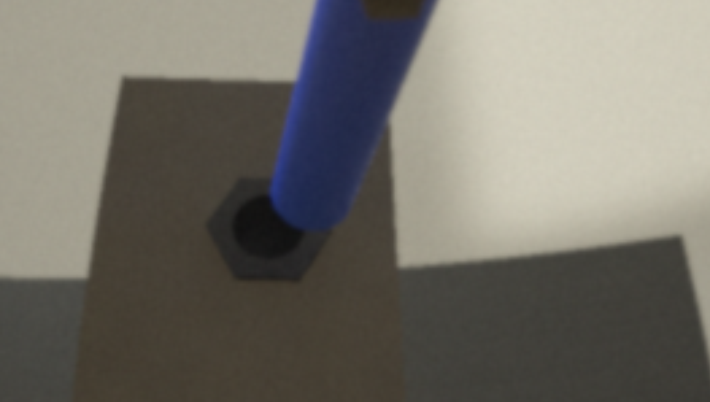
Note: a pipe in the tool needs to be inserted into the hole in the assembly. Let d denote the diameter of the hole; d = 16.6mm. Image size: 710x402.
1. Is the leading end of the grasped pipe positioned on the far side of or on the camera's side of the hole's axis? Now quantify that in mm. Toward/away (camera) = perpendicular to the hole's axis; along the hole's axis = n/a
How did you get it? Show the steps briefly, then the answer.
Tip at (312, 193), hole at (268, 225)
Gap along the axis ≈ 23.1 mm
Pushed straight in, it lands at (312, 241)
Its miss has a component of 17.5 px towards the camera
Scale that way ≈ 3.98 px/mm
Offset = 17.5 / 3.98 = 4.4 mm
So: camera's side, 4.4 mm

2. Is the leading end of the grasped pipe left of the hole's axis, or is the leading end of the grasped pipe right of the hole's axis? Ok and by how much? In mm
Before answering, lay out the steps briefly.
Tip at (312, 193), hole at (268, 225)
Gap along the axis ≈ 23.1 mm
Pushed straight in, it lands at (312, 241)
Its miss has a component of 42.5 px right
Scale that way ≈ 4.44 px/mm
Offset = 42.5 / 4.44 = 9.6 mm
So: right, 9.6 mm

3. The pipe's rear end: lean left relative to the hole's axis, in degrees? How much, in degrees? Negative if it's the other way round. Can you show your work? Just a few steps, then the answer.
Tip at (312, 193)
50 mm back along its center line: (362, 41)
If it were straight, that would be at (314, 34)
The difference has a component of 47.4 px right
At about 6.72 px/mm, that's 47.4 / 6.72 = 7.1 mm
Its rear end leans asin(7.1 / 50) = 8° that way, so its tip points left
So: -8
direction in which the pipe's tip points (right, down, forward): [-0.23, 0.64, 0.74]
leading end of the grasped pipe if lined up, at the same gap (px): (263, 176)
